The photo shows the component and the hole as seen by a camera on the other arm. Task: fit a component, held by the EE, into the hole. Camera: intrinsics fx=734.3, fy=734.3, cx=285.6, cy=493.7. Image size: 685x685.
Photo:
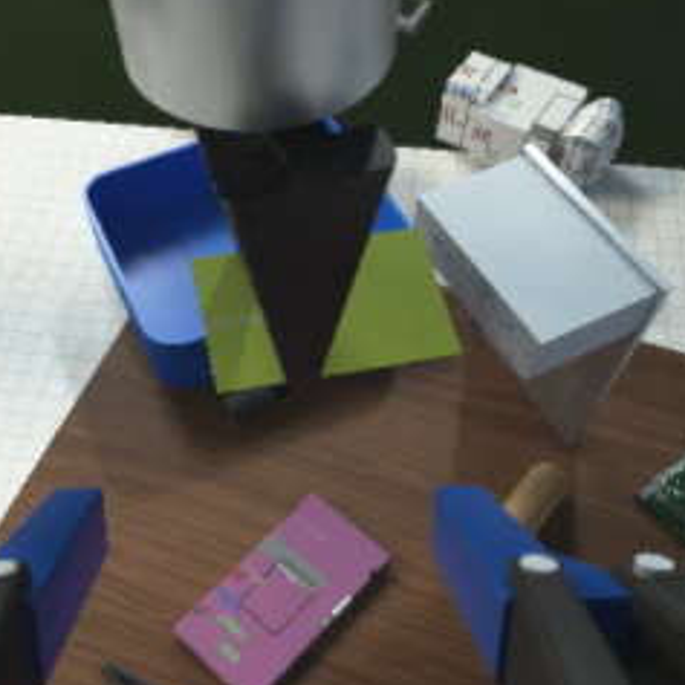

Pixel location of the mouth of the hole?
(468, 277)
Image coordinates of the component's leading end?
(440, 288)
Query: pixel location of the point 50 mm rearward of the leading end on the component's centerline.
(305, 309)
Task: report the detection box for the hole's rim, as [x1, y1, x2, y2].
[429, 229, 510, 329]
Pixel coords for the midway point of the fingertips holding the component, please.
(277, 326)
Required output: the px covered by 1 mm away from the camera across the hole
1.4
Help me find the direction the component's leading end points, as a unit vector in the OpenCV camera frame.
[0.97, -0.18, 0.14]
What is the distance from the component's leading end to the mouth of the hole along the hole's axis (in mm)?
12 mm
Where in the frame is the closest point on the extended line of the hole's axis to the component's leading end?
(440, 289)
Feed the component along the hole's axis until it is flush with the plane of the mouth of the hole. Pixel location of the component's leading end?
(468, 277)
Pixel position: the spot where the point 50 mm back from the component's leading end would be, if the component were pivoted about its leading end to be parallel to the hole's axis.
(317, 340)
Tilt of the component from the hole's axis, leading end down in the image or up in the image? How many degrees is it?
Down, 13°
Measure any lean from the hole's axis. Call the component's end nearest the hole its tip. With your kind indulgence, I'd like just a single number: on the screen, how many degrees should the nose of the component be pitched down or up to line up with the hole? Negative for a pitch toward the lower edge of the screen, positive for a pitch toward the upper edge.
+13°
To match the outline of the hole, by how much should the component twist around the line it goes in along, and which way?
Anticlockwise, 9°.
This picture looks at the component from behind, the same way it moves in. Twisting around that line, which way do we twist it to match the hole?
Counterclockwise.
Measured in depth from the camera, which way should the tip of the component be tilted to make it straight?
Away from the camera
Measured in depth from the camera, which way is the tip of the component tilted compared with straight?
Toward the camera
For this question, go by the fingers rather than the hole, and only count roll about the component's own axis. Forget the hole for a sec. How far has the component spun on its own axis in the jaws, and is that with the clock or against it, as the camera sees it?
9 degrees with the clock
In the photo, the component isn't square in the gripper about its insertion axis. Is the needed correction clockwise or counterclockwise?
Counterclockwise
